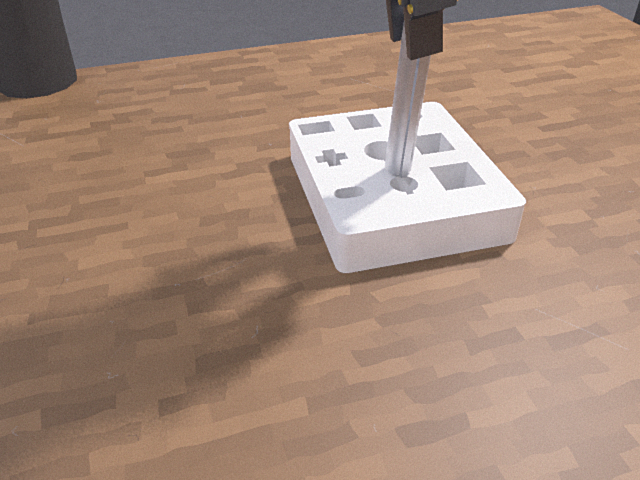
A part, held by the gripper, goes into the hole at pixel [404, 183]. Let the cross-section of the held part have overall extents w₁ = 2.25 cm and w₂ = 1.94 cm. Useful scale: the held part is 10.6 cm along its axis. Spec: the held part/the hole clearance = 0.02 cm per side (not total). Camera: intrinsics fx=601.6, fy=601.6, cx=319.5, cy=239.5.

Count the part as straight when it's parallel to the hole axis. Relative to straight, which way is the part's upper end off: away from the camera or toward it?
Its upper end is off toward the camera.
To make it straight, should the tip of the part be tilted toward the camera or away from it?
The tip should be tilted 2° toward the camera.
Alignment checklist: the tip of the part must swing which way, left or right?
right
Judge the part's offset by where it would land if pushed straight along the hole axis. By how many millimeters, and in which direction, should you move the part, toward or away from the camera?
15.8 mm toward the camera
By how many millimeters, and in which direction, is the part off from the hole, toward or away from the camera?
15.8 mm away from the camera
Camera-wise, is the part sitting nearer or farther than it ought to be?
farther
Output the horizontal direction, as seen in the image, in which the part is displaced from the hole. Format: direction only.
left
